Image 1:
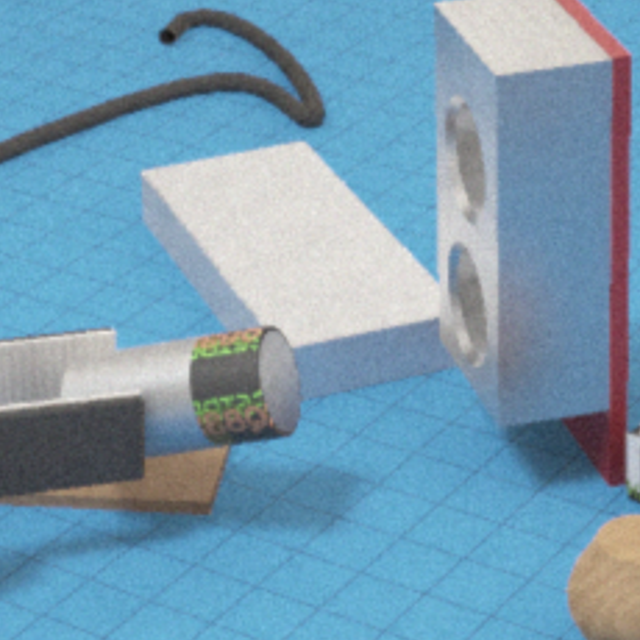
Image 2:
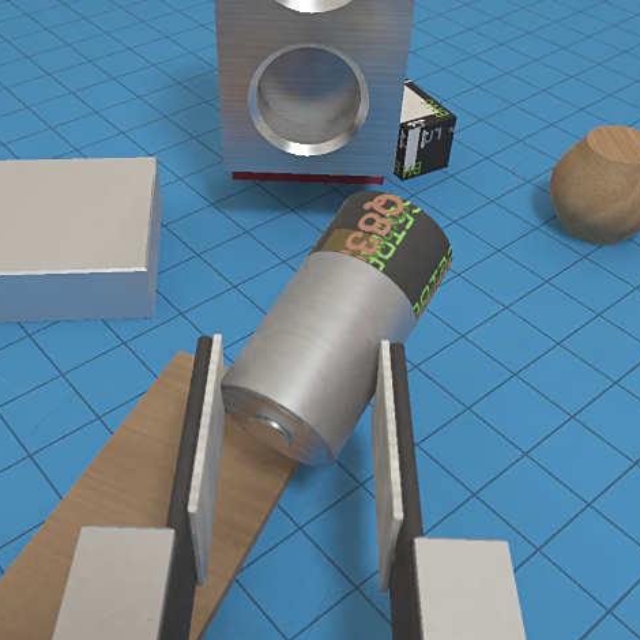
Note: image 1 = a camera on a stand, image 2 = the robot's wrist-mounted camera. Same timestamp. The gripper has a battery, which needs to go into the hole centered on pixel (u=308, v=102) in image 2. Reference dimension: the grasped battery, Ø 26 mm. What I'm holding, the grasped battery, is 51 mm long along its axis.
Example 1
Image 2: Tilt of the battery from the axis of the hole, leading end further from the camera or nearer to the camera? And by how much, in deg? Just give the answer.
Nearer, 15°
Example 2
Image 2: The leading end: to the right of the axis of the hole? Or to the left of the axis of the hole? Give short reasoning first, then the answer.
Leading end at [396, 235], hole at [308, 102]
Gap along the axis ≈ 51.1 mm
Pushed straight in, it lands at [384, 111]
Its miss has a component of 76.3 px to the right
Scale that way ≈ 3.96 px/mm
Offset = 76.3 / 3.96 = 19.3 mm
Answer: Right
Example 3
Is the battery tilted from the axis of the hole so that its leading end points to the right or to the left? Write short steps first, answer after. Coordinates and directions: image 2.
Leading end at [396, 235]
50 mm back along its center line: [272, 428]
If it were straight, that would be at [413, 421]
The difference has a component of 142.1 px to the left
At about 5.67 px/mm, that's 142.1 / 5.67 = 25.1 mm
Its rear end leans asin(25.1 / 50) = 30° that way, so its leading end points to the right
Answer: Right
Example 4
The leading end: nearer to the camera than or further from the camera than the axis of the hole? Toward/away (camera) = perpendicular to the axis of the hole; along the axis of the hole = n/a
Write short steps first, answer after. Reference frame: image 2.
Image 2: leading end at [396, 235], hole at [308, 102]
Image 1: leading end at [280, 381], hole at [466, 303]
Let g be the gap along the axis, d the offset away from image 2's camera, and s the offset to the right in image 2
s ≈ 19.2 mm
In image 2 it looks 25.9 mm out along the axis: 0.48 g + 0.88 d - 0.08 s = 25.9
In image 1 it looks 44.9 mm out along the axis: 0.96 g + 0.11 d - 0.24 s = 44.9
Solving: g = 51.2 mm, d = 3.3 mm
Answer: Further
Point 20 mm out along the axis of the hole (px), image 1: [386, 316]
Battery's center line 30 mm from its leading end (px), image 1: [162, 399]
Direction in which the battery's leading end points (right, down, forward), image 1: [0.91, -0.18, -0.36]
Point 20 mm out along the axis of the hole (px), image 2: [306, 145]
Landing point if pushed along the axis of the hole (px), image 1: [492, 347]
